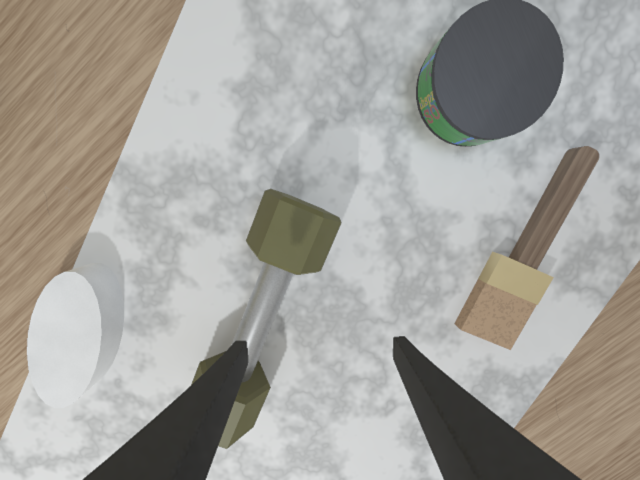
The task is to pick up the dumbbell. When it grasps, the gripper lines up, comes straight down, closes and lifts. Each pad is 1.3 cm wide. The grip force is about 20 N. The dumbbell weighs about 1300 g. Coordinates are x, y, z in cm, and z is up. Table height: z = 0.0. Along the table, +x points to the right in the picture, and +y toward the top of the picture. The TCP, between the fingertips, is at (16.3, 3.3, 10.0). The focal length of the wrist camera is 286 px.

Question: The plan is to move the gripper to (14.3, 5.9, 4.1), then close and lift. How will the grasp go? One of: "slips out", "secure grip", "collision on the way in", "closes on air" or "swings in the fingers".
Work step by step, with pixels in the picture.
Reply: Open fingertips: (236, 270) and (343, 267)
Their height above the table: 4.1 cm
Way in: clear.
The fingers overlap it by 1.2 cm from their tips.
They meet a corner or a slope.
That's too steep for friction to hold.
Answer: slips out

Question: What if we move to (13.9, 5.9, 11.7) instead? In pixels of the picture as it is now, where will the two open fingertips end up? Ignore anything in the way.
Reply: (180, 316) and (349, 312)

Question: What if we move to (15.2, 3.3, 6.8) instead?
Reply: (241, 323) and (361, 319)

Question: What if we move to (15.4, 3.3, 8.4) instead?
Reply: (238, 336) and (369, 332)

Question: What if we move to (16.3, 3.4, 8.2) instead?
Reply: (255, 331) and (384, 328)
